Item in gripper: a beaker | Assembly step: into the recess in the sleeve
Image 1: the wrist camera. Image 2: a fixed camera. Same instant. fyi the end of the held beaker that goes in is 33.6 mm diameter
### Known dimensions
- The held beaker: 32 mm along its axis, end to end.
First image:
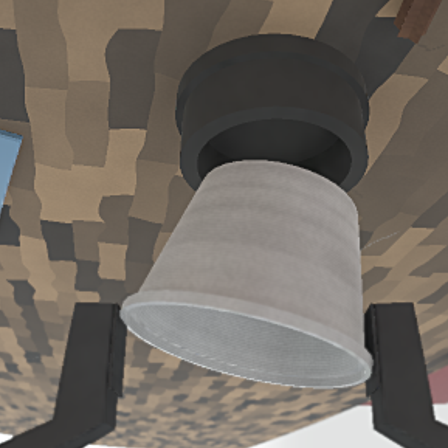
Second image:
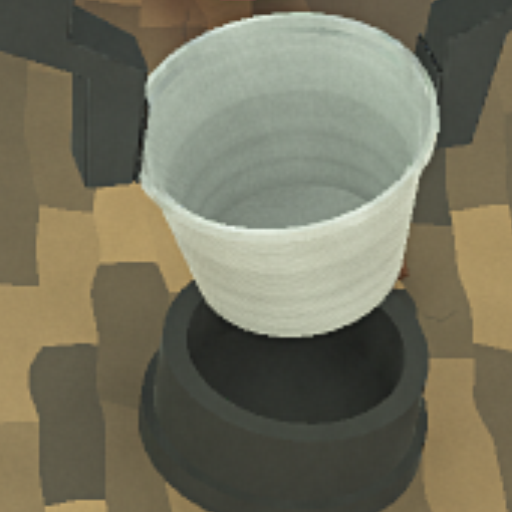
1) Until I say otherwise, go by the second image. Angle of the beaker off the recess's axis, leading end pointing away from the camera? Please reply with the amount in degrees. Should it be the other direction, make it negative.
+7

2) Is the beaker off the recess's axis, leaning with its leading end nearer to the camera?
No

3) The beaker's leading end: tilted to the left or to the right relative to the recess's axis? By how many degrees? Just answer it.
12° right

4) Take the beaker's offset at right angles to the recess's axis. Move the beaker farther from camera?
No

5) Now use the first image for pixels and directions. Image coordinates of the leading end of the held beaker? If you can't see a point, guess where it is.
(278, 206)

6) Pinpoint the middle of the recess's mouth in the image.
(274, 167)

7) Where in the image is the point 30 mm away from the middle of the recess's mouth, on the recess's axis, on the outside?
(277, 288)

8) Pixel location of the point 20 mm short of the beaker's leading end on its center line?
(257, 294)

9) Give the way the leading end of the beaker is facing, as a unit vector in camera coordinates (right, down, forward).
[0.23, -0.85, 0.48]

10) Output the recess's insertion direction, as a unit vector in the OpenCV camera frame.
[0.00, -0.86, 0.51]

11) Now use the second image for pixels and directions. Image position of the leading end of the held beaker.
(298, 259)

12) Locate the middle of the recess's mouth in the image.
(295, 345)

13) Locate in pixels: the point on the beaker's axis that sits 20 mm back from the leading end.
(287, 174)

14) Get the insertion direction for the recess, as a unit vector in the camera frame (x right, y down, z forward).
[-0.04, 0.69, 0.72]

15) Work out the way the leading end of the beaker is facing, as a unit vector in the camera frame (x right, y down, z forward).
[0.19, 0.63, 0.76]

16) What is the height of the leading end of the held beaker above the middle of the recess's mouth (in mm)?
14.0

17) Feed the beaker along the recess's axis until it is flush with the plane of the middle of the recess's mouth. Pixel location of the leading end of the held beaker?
(286, 321)

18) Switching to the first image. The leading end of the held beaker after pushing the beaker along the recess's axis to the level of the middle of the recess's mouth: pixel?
(276, 152)

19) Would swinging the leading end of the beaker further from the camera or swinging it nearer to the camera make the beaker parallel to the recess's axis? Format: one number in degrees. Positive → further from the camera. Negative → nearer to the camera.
0

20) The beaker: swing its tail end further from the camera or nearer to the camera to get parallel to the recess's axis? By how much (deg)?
0°

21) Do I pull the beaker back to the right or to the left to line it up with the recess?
left

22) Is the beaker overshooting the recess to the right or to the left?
right
